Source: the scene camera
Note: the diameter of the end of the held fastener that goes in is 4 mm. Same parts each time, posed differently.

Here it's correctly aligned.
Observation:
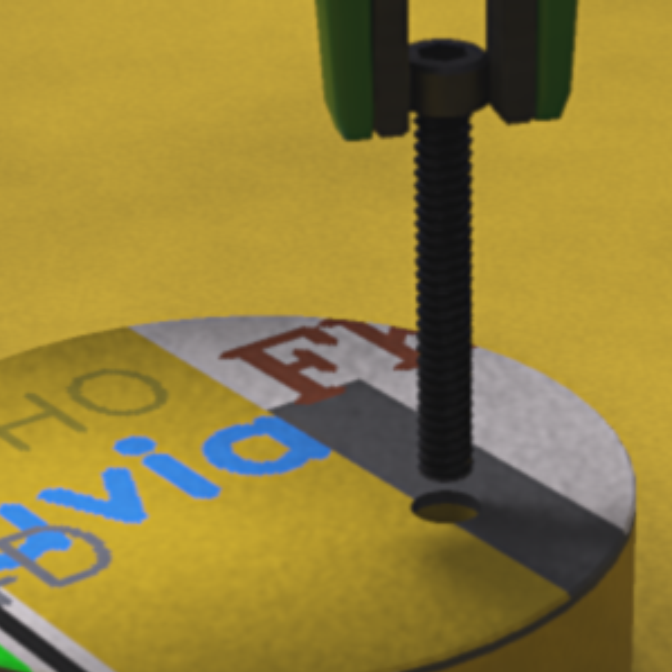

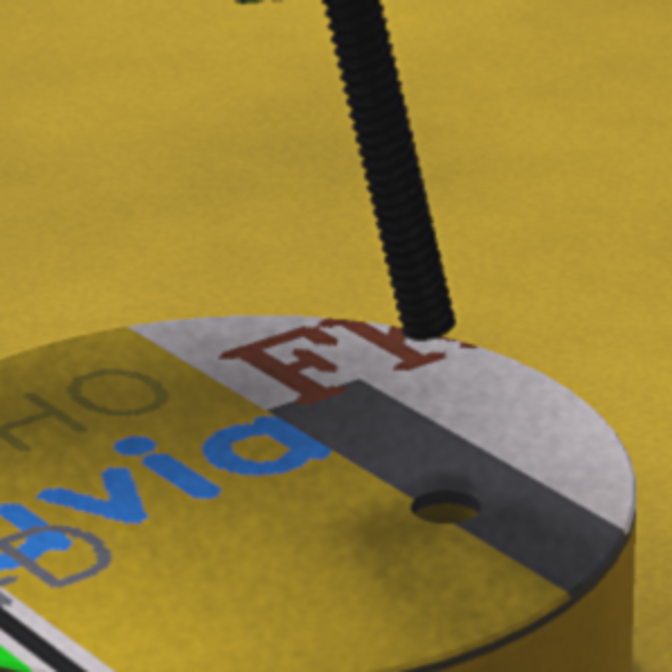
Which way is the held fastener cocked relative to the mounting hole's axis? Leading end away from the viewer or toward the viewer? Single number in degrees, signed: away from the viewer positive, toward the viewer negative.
+2.6

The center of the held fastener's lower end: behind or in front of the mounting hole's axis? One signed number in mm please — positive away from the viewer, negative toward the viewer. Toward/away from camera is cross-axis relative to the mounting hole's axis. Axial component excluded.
+5

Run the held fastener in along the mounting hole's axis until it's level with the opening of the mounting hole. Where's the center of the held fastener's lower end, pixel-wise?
[431, 476]

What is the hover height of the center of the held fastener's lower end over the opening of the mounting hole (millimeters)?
12

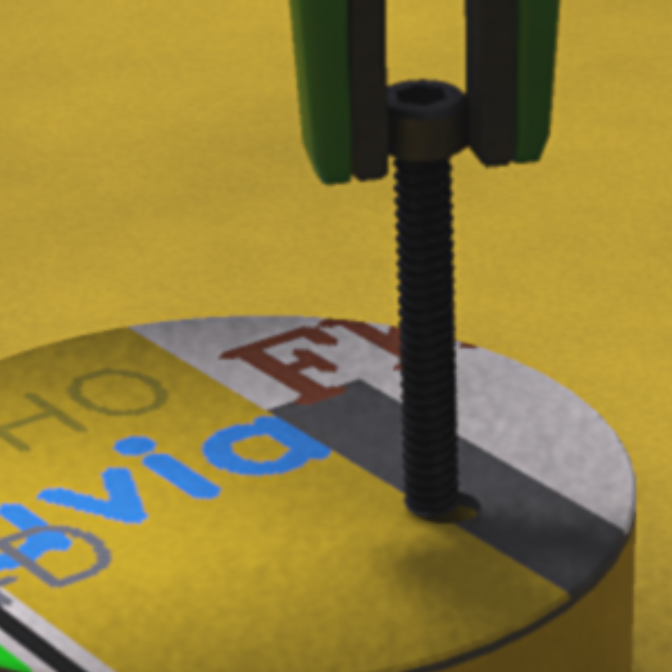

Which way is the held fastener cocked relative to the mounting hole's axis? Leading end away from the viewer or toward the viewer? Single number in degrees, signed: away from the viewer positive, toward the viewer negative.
+2.0

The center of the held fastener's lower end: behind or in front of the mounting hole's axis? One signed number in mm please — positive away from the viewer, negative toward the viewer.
-1

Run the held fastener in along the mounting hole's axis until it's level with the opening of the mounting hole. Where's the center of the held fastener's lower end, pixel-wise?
[431, 510]

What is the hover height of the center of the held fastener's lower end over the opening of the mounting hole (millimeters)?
1
